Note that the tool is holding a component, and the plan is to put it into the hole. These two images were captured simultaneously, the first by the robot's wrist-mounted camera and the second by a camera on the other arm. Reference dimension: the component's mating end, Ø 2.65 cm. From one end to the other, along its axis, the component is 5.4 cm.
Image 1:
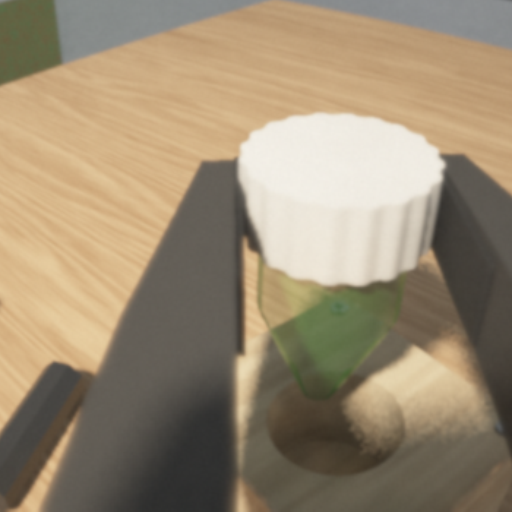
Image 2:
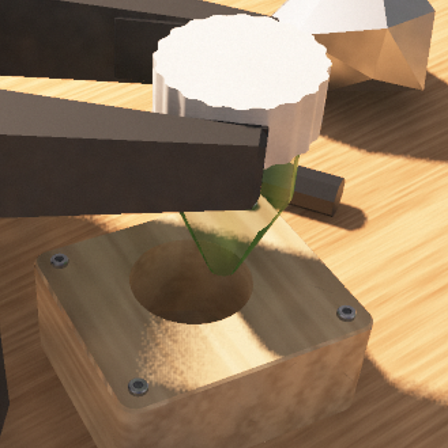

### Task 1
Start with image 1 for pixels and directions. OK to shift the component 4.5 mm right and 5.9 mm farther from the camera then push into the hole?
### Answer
No. That move goes the wrong way. Move the component 4.5 mm right and 5.9 mm closer to the camera. Then slide it straight in.
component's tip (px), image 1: (317, 389)
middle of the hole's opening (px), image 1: (336, 420)
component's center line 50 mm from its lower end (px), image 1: (340, 174)
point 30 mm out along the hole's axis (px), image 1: (350, 306)
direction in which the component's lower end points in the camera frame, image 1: [0.04, 0.89, 0.46]
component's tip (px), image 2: (222, 265)
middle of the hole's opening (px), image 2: (191, 280)
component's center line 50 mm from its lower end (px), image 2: (240, 75)
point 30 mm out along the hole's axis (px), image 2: (199, 174)
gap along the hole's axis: 2.6 mm
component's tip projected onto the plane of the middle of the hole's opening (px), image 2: (221, 274)
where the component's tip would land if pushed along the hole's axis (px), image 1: (317, 397)
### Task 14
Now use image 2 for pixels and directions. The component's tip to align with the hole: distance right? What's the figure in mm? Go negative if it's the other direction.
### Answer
-6.8
